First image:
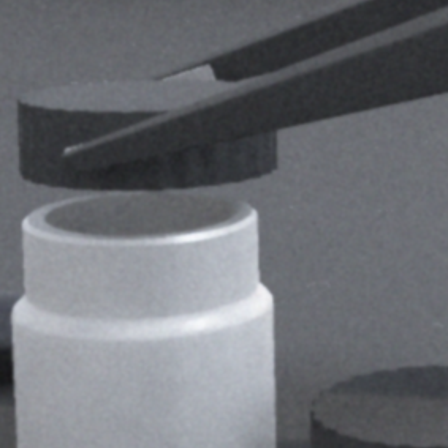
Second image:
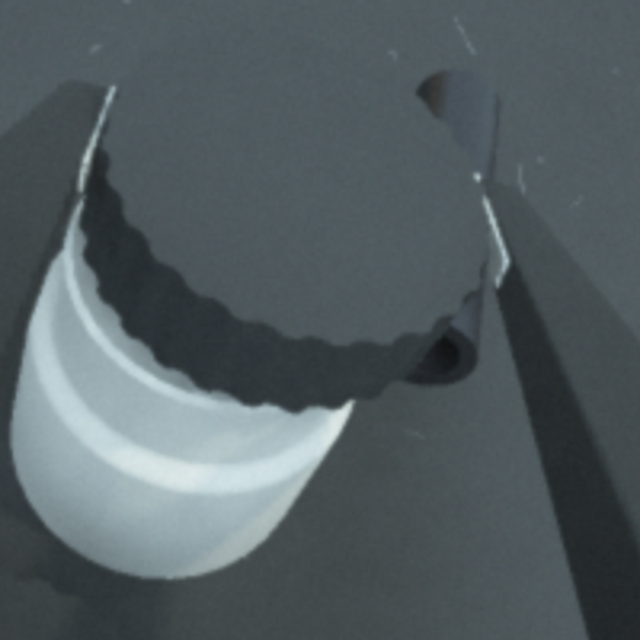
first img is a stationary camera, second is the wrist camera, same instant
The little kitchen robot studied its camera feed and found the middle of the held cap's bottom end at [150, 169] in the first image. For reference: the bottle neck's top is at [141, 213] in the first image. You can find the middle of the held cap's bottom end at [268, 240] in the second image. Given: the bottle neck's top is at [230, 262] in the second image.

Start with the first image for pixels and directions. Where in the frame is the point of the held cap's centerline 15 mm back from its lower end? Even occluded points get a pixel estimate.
[148, 106]
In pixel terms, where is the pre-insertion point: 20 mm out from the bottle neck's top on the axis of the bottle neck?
[138, 129]
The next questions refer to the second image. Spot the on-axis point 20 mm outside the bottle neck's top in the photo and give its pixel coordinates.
[262, 183]
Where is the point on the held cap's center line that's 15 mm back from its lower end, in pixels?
[300, 179]
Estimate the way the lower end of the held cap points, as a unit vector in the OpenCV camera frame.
[-0.32, 0.65, 0.69]
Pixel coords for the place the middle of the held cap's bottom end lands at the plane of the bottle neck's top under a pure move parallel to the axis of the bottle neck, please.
[252, 276]
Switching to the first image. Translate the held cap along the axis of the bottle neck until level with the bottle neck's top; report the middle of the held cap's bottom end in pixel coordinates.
[151, 209]
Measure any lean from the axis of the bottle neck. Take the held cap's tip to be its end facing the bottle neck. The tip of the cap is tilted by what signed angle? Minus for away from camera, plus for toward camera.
+2°
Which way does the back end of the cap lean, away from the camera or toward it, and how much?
Away from the camera, 2 degrees.
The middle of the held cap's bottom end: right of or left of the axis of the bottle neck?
Right
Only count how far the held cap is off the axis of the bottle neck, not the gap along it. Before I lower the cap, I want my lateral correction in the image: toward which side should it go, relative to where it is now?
The left.
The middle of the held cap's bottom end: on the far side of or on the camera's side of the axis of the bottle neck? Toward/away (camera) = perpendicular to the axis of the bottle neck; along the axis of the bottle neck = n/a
Far side
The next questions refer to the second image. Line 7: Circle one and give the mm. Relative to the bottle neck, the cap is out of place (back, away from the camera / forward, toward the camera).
Forward, toward the camera, 1.0 mm
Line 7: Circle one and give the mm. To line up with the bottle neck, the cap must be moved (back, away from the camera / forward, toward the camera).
Back, away from the camera, 1.0 mm
